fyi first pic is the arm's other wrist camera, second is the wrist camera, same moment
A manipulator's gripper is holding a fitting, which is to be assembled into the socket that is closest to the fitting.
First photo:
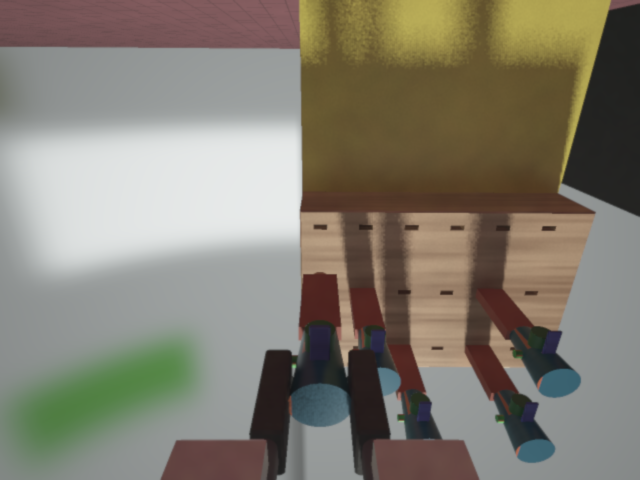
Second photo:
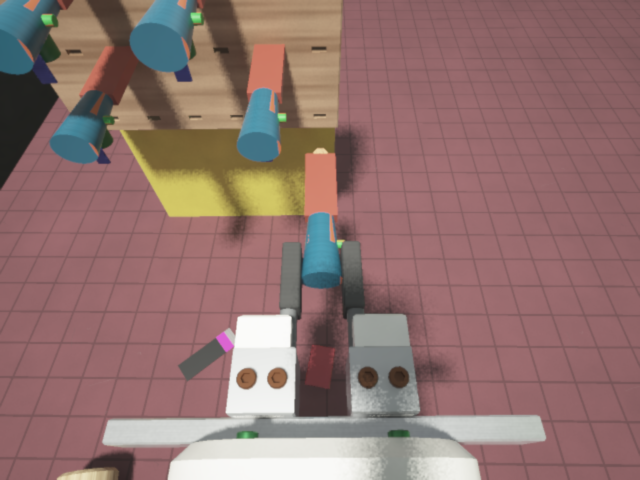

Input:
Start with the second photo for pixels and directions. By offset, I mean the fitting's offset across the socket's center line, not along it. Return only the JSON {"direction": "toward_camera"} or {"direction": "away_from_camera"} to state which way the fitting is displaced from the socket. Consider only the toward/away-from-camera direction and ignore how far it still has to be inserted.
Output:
{"direction": "toward_camera"}
